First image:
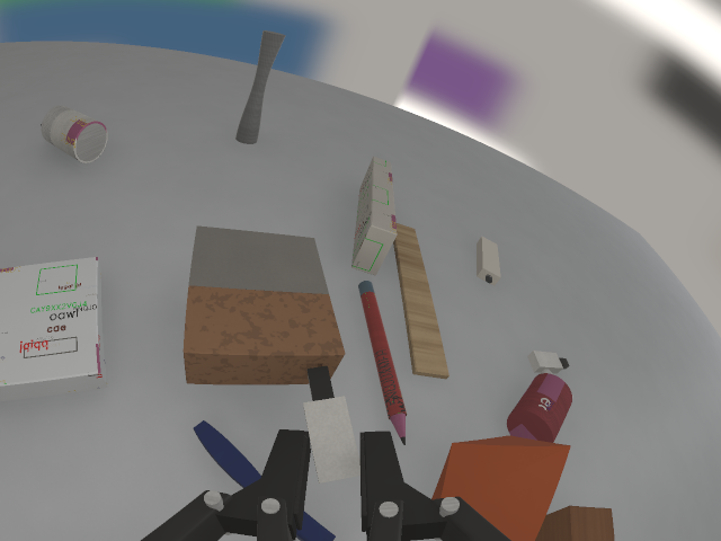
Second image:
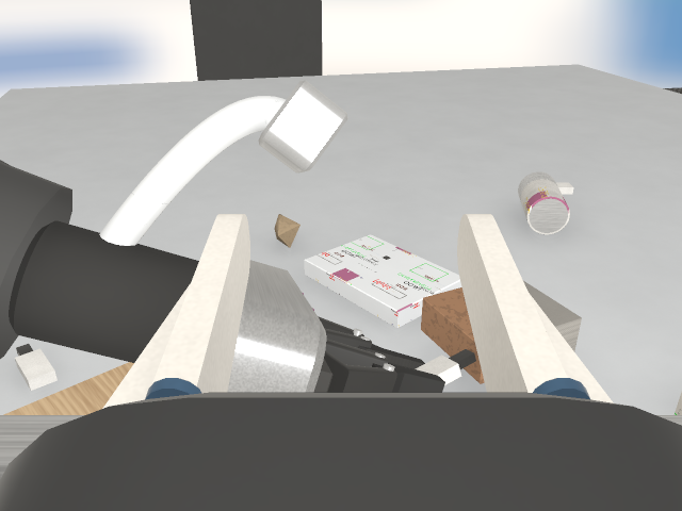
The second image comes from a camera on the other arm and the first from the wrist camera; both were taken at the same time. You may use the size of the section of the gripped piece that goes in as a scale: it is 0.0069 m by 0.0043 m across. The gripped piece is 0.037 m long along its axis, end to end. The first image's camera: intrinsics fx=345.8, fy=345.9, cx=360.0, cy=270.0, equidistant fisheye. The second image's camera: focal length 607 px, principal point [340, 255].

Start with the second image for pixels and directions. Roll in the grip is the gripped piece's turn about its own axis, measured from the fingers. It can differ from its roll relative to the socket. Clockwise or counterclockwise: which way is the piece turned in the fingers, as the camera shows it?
clockwise

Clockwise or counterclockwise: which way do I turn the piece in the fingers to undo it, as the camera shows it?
counterclockwise

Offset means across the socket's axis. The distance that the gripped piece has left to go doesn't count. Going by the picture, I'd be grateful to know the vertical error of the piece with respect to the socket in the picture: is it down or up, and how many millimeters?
Down, 1.6 mm

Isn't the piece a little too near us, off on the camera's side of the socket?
Yes

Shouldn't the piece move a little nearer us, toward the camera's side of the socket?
No

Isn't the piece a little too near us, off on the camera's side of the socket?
Yes

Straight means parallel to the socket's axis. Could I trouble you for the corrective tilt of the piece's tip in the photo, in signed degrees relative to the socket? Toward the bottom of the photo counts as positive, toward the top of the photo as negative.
+9°

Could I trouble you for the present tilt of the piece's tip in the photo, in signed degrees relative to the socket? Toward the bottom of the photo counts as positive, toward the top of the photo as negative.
-9°

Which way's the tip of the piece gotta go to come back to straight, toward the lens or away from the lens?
Away

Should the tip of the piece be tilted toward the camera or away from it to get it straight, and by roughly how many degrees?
Away from the camera, 5°

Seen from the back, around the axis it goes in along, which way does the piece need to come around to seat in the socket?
Clockwise

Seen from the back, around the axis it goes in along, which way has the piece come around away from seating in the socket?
Counterclockwise
